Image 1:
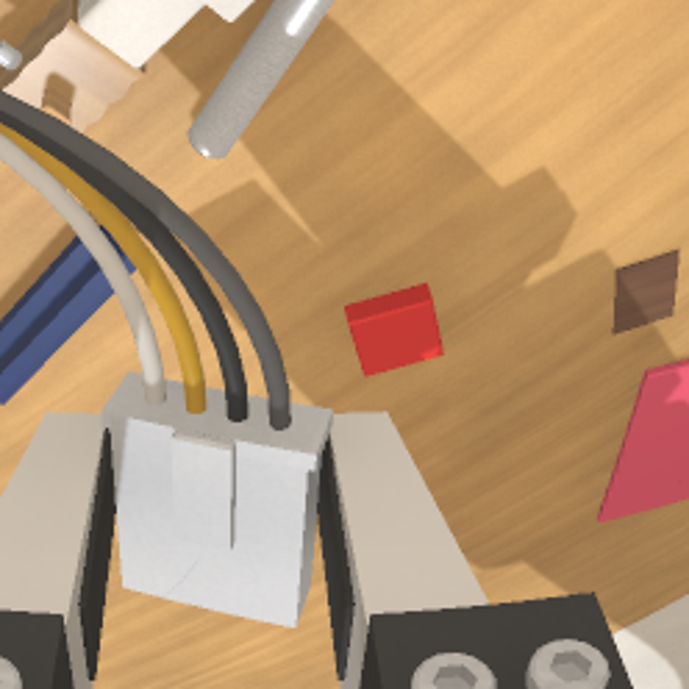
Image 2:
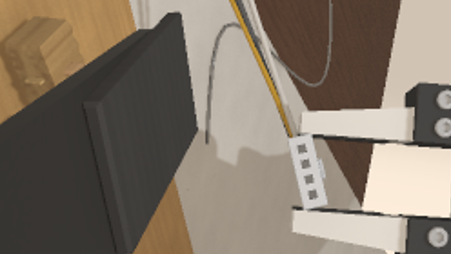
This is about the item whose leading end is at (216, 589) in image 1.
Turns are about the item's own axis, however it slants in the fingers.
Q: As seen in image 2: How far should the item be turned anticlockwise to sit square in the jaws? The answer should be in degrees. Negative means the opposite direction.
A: -17.9
